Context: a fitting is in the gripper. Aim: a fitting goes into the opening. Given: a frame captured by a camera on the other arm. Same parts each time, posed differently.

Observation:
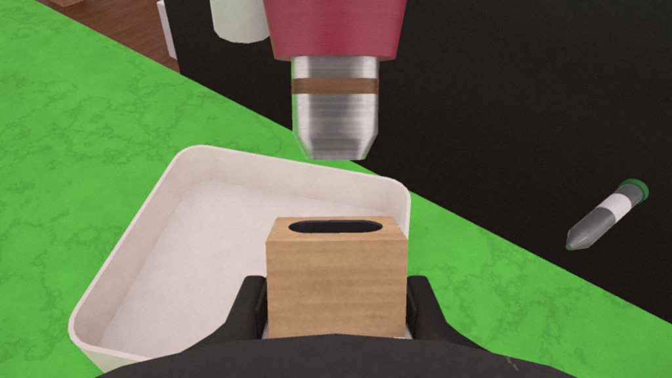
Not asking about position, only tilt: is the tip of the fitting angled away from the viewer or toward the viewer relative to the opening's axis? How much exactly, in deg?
0°
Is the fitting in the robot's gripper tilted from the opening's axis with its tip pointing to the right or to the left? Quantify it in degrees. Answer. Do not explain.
0°
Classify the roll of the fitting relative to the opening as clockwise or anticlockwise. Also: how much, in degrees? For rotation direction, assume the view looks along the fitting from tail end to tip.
0°
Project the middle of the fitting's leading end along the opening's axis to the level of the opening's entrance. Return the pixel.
[335, 226]
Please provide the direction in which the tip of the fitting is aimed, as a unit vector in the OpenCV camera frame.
[0.00, 0.98, 0.18]

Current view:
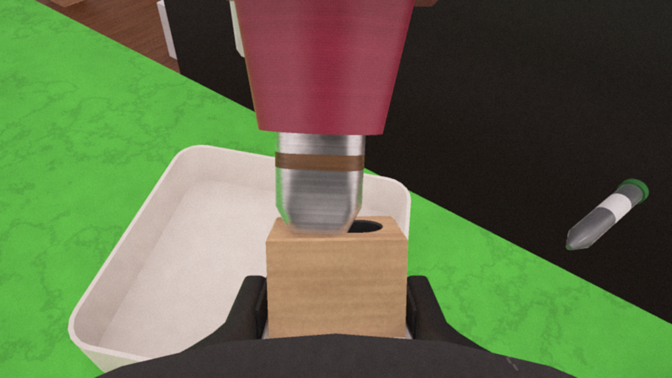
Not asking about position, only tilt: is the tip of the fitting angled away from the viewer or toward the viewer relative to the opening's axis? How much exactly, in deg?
Away, 2°
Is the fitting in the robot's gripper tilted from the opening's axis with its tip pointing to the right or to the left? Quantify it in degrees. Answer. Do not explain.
Left, 2°
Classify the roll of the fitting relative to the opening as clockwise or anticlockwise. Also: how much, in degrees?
Clockwise, 3°
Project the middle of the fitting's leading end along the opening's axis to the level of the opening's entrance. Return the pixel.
[317, 231]
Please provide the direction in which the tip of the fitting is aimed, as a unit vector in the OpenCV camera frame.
[-0.03, 0.98, 0.21]

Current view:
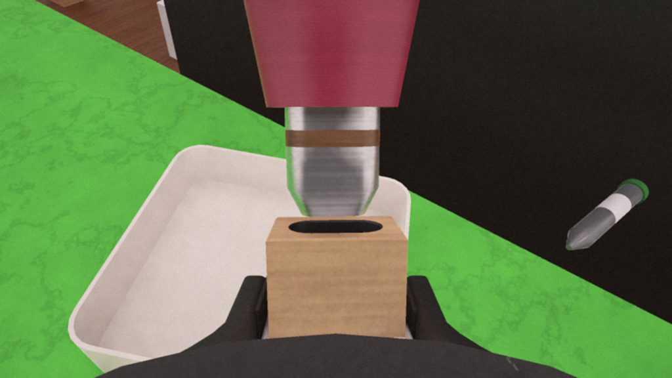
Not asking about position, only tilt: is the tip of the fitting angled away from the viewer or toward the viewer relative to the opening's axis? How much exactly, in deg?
0°
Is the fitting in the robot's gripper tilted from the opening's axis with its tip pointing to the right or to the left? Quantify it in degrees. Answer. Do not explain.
0°
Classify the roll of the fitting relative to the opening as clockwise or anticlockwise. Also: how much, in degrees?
Anticlockwise, 2°
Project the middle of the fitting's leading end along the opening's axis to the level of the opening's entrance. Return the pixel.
[333, 237]
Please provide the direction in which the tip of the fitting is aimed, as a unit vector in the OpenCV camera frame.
[0.00, 0.98, 0.18]

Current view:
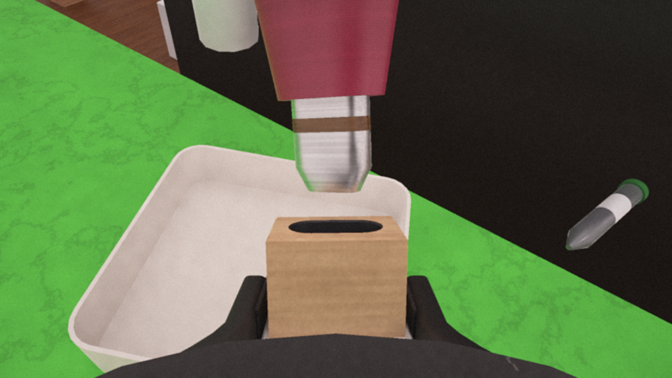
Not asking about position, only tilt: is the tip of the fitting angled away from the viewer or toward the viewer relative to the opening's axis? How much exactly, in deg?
0°
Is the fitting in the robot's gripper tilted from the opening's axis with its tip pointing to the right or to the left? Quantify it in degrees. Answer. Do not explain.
Right, 3°
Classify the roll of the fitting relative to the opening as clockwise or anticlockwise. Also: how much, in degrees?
Clockwise, 25°
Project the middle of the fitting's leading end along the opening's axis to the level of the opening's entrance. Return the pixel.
[334, 220]
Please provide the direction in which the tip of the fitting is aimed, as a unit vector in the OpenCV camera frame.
[0.05, 0.98, 0.19]

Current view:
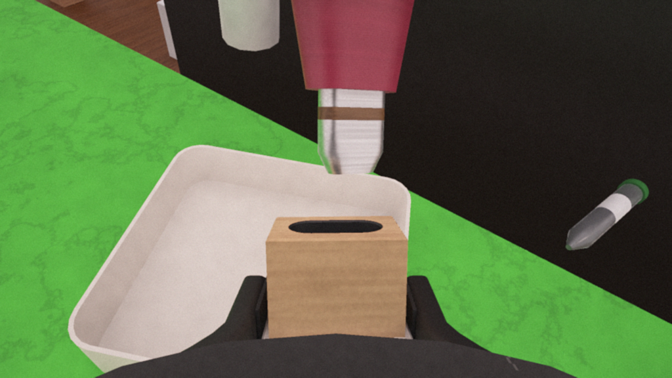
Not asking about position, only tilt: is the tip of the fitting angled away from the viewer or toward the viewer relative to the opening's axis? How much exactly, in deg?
Toward, 1°
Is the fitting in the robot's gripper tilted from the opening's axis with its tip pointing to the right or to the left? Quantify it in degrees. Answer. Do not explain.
Left, 1°
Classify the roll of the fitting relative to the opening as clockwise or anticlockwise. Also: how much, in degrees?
Anticlockwise, 26°
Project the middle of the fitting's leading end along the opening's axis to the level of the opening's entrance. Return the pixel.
[350, 208]
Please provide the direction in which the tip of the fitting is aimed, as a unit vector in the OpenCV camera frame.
[-0.02, 0.98, 0.17]

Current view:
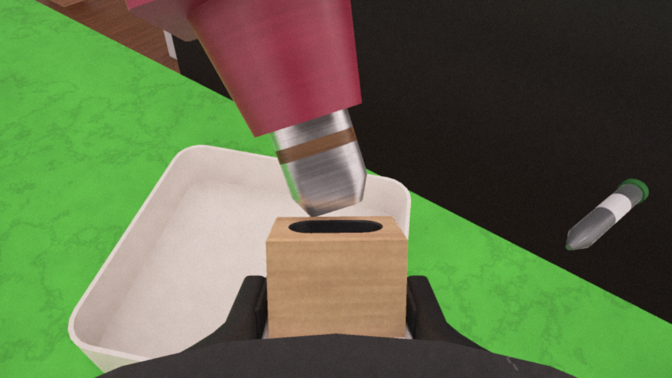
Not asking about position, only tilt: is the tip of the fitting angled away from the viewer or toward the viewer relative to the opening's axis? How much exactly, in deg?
0°
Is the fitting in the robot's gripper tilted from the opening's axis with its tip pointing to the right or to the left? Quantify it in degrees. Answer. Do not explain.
Right, 17°
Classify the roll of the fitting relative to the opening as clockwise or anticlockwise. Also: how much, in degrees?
0°
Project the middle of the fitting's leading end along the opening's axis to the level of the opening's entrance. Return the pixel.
[336, 221]
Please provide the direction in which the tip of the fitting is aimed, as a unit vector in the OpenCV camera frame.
[0.30, 0.94, 0.18]
